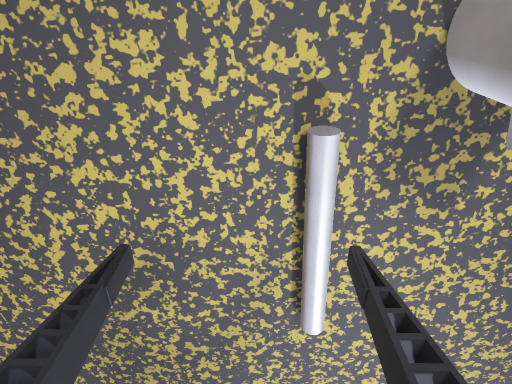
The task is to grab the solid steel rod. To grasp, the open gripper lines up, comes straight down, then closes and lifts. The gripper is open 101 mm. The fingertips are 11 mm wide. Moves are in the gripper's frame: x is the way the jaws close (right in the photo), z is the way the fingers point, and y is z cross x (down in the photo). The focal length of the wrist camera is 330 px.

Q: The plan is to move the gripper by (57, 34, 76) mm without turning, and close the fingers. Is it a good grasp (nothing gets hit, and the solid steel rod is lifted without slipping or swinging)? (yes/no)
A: no
